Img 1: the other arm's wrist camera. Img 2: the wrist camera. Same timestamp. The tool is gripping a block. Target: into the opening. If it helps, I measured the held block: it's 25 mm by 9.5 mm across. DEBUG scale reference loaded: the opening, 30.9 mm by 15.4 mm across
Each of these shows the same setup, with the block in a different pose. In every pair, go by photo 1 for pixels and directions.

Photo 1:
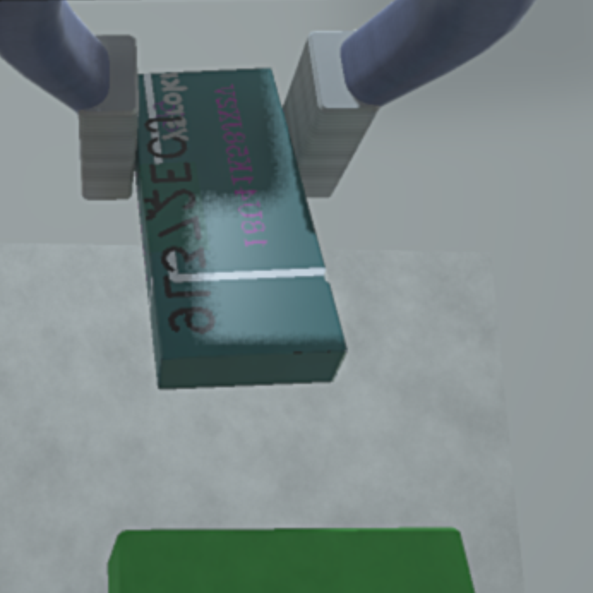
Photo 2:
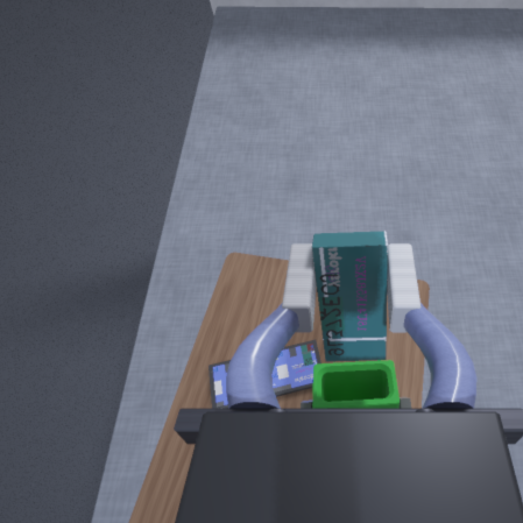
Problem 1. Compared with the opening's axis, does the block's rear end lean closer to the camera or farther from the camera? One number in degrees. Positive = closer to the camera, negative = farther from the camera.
-6

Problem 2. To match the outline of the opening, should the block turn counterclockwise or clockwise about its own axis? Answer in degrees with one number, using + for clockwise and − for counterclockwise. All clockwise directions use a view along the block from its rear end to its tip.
-3

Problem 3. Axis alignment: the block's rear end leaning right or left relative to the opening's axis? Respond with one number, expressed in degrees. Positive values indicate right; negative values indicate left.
-3

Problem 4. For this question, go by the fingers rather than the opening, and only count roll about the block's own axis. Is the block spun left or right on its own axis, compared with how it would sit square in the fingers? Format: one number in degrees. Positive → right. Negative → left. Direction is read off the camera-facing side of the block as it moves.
0
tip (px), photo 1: [250, 371]

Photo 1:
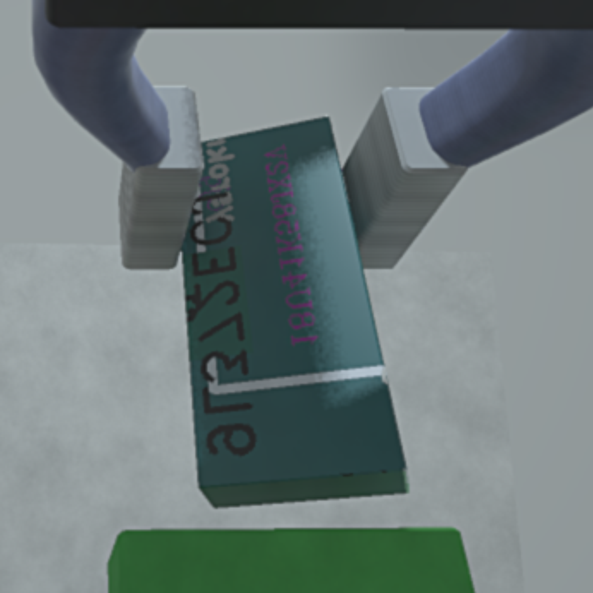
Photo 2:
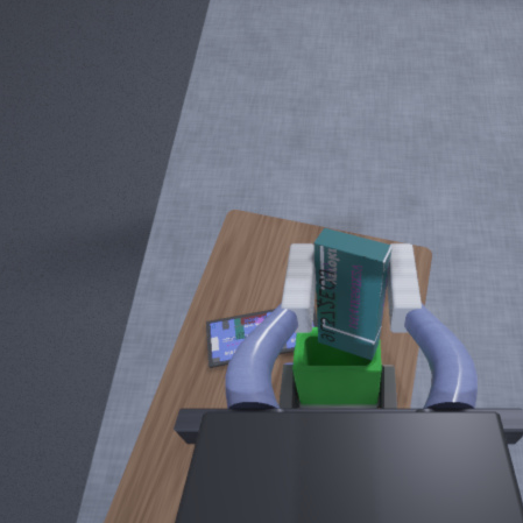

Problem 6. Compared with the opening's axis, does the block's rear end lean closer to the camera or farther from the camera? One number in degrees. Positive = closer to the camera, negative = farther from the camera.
-4

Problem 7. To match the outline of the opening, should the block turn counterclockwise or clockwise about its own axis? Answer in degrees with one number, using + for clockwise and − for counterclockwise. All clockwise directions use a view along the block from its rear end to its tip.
-21

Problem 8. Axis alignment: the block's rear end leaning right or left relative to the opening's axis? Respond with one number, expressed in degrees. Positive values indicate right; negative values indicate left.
1

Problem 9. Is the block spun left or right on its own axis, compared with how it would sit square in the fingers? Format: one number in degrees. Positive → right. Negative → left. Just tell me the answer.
-21
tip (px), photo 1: [303, 491]

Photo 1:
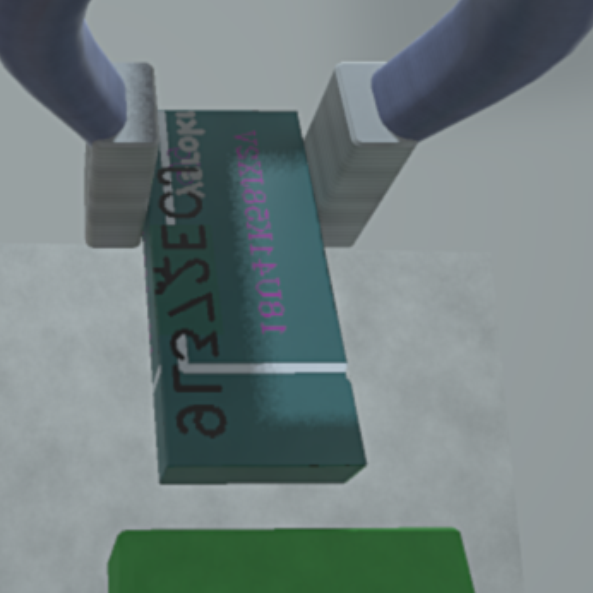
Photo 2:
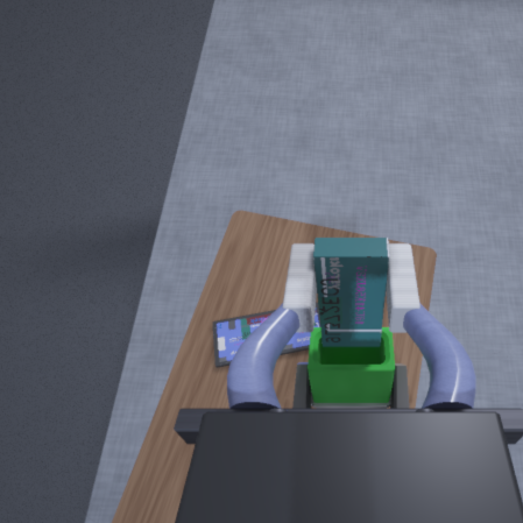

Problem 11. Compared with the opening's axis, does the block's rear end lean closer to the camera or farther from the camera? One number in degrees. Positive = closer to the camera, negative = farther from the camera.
0

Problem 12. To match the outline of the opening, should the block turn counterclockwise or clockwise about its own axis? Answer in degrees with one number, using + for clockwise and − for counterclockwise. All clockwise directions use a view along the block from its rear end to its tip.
0

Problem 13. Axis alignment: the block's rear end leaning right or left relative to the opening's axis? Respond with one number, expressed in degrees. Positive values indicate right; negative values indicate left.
0

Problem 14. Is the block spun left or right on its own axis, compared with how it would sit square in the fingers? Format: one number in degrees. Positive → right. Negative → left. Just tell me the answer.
0
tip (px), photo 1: [260, 475]

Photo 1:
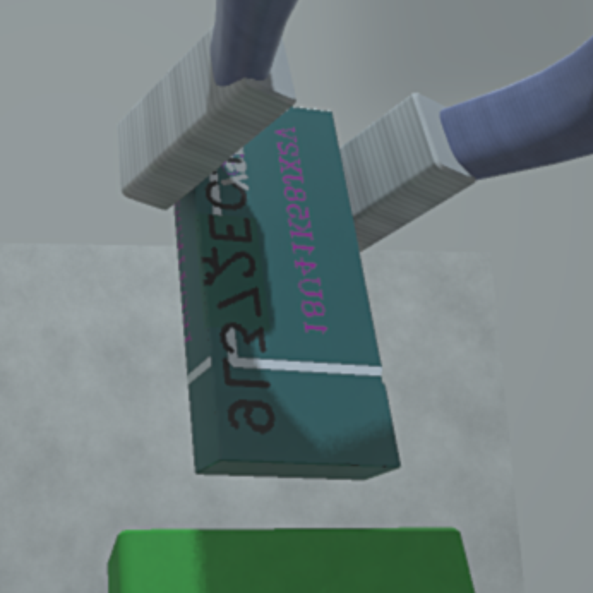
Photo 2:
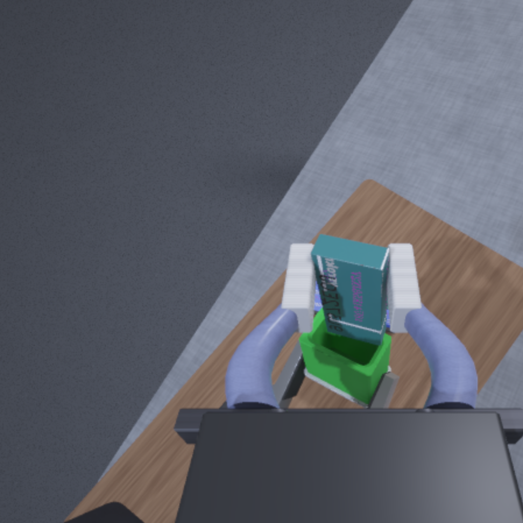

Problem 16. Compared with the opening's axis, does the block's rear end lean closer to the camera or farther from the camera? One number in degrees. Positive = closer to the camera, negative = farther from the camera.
3

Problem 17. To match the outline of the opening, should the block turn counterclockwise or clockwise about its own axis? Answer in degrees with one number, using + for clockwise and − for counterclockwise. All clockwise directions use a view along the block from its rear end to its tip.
11

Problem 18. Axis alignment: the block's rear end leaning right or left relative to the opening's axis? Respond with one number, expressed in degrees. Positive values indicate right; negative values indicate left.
1

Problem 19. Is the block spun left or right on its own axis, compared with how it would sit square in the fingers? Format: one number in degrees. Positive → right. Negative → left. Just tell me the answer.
-18
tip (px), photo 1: [297, 471]

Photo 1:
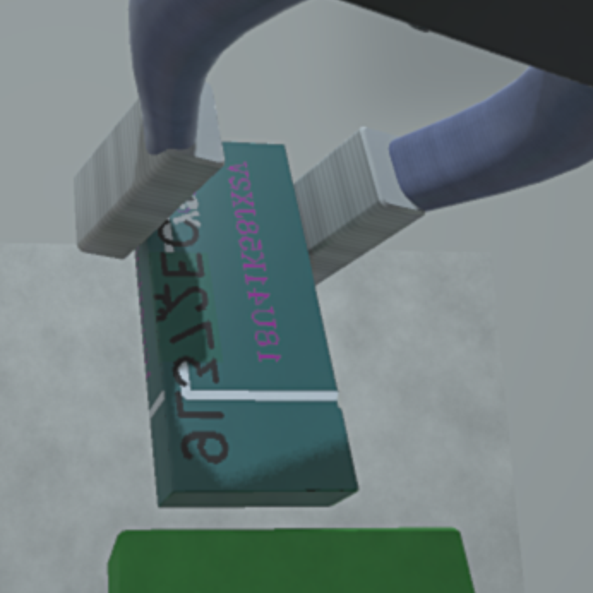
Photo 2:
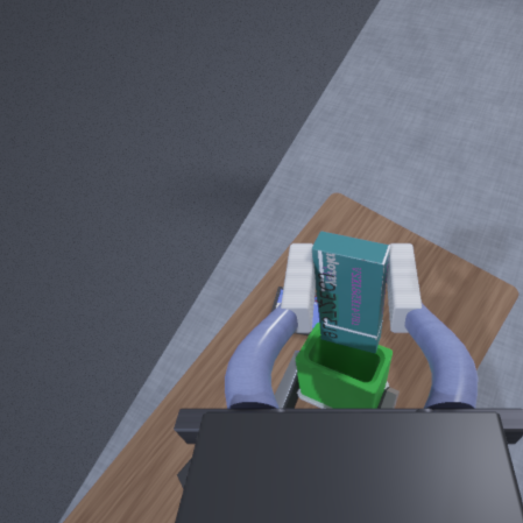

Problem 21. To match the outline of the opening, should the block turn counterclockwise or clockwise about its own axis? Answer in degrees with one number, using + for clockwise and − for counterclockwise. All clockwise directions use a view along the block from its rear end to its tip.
7

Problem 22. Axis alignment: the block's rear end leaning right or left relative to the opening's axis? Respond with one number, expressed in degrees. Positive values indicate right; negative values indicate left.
-2

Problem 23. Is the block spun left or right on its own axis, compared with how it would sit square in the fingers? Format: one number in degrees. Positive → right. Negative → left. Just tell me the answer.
-17
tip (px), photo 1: [256, 500]

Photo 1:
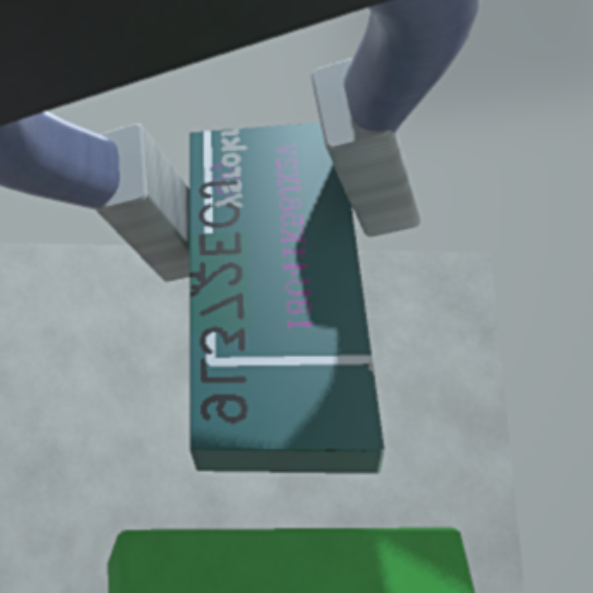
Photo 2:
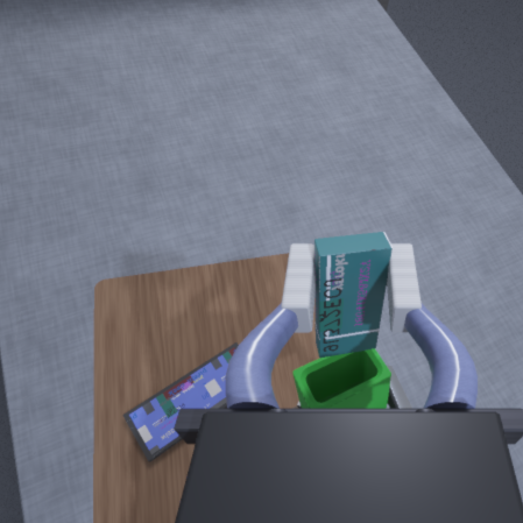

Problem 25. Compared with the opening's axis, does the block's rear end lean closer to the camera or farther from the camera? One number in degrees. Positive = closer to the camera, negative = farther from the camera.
-4

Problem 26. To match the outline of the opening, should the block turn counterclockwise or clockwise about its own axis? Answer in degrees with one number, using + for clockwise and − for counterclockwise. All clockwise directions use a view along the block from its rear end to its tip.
-14

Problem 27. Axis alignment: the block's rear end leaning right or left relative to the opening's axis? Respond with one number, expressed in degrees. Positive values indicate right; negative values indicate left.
5

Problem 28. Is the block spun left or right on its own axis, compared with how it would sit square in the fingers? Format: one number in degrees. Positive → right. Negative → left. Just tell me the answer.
14
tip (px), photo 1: [285, 462]
